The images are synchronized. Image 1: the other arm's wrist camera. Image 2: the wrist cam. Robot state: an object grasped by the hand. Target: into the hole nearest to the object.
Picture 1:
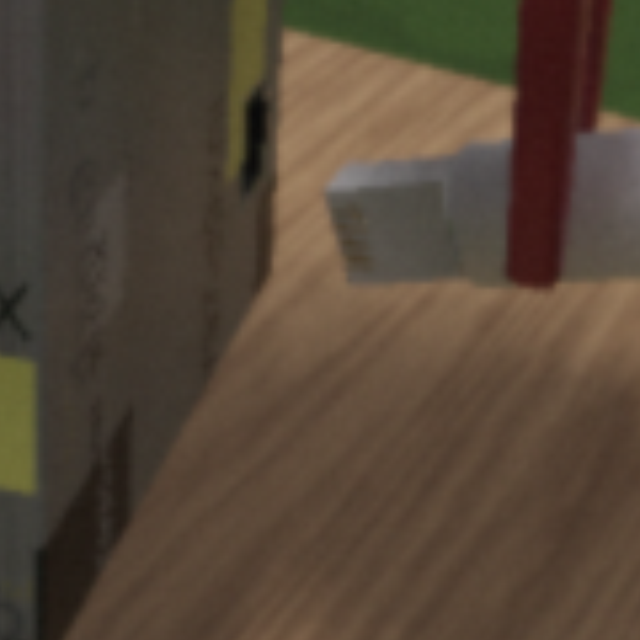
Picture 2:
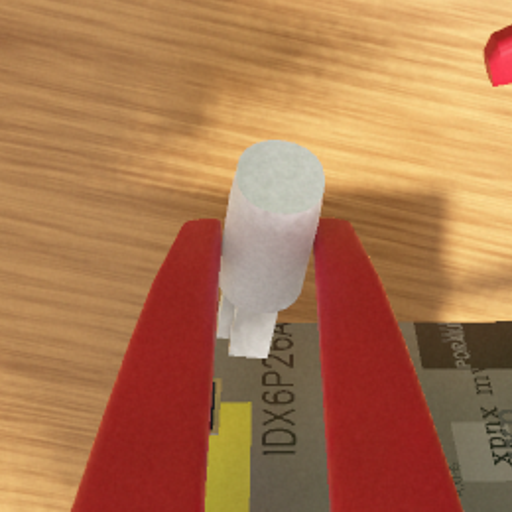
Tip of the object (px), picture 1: (346, 225)
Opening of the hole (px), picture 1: (253, 140)
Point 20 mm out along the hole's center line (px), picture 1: (423, 166)
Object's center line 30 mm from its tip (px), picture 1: (603, 206)
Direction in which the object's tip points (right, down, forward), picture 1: [-0.91, 0.12, 0.40]
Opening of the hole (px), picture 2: (193, 405)
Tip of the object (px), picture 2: (248, 328)
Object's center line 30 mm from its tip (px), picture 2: (272, 216)
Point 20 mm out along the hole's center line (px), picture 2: (190, 310)
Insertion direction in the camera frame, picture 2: [-0.01, 0.92, 0.39]
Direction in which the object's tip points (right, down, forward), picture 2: [-0.15, 0.74, 0.65]
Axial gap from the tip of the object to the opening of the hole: 13.6 mm
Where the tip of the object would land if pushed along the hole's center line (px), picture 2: (249, 391)
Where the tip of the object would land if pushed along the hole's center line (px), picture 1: (227, 205)

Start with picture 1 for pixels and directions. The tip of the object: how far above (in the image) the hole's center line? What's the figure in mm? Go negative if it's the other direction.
-7.7

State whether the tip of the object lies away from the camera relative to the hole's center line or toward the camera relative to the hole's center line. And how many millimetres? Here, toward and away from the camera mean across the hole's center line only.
Toward, 6.9 mm

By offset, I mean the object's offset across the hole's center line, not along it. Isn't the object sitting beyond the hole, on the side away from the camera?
No

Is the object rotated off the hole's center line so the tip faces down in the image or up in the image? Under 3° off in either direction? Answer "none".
Down

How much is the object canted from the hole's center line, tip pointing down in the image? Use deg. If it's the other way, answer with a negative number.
12

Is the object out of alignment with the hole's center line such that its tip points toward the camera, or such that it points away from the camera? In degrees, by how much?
Away, 16°

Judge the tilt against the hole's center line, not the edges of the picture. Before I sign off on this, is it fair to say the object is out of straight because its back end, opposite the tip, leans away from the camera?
No

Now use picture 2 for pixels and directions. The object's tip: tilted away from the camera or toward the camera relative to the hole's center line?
Away

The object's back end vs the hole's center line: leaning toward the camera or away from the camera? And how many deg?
Toward, 19°
